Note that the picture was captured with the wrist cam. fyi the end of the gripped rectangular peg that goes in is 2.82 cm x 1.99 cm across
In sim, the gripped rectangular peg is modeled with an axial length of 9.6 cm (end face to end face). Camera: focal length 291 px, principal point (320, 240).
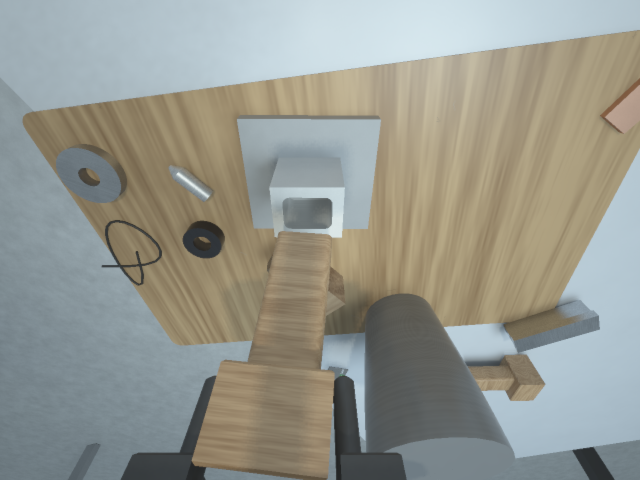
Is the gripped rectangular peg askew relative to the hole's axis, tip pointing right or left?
Right
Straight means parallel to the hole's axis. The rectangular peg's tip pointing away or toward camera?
toward
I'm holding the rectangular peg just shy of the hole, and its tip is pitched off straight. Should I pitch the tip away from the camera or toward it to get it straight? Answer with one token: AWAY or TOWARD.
AWAY
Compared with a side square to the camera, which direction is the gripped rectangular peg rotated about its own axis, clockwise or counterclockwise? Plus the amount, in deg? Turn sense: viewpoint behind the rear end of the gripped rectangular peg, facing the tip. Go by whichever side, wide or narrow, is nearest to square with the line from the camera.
Counterclockwise, 9°
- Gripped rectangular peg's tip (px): (305, 244)
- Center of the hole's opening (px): (307, 213)
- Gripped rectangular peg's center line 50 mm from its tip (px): (290, 336)
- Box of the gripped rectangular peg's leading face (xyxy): [277, 230, 332, 256]
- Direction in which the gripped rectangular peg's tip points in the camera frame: [0.10, -0.79, 0.61]
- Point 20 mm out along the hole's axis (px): (306, 231)
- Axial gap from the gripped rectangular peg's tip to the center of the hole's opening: 3.24 cm
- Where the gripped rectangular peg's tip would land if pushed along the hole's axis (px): (307, 213)
